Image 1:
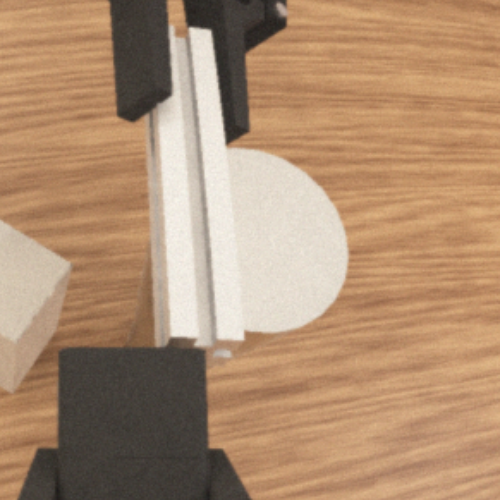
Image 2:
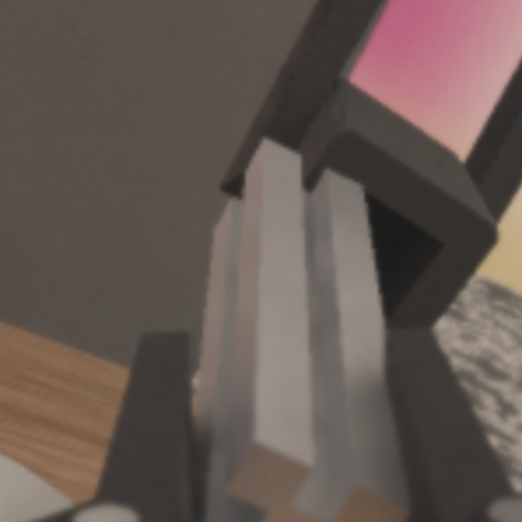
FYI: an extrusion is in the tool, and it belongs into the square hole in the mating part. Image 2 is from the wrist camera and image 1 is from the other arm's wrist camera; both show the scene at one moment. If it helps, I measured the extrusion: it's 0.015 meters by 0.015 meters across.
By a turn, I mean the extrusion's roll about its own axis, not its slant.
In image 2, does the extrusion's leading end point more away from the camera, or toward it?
Away
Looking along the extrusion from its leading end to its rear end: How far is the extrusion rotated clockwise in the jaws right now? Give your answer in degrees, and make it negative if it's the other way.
-27
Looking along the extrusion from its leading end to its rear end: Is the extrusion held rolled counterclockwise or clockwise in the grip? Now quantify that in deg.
27° counterclockwise
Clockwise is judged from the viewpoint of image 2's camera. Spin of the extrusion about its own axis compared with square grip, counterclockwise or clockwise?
Clockwise
